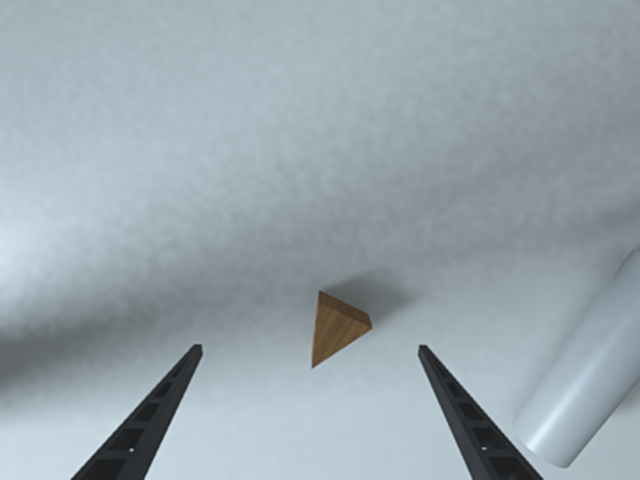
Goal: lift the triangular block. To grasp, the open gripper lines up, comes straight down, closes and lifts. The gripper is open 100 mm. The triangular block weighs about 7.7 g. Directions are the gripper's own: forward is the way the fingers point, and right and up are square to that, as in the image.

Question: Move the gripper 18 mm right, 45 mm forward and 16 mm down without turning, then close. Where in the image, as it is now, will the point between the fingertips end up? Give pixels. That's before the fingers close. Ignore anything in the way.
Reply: (340, 324)

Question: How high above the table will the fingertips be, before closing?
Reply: 10 mm

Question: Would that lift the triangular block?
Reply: Yes.

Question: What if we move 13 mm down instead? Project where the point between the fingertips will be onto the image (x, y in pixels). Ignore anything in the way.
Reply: (310, 372)

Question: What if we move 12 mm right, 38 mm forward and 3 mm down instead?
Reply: (332, 312)
